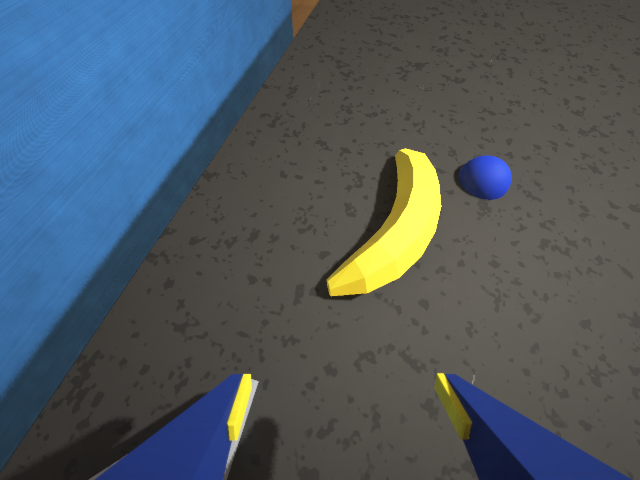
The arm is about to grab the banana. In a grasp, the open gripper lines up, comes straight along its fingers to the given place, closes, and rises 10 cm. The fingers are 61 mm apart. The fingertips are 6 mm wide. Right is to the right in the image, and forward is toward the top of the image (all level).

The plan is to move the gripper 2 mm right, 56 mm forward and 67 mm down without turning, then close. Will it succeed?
No

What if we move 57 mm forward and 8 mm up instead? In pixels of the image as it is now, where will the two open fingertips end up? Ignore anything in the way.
[263, 220] and [415, 221]
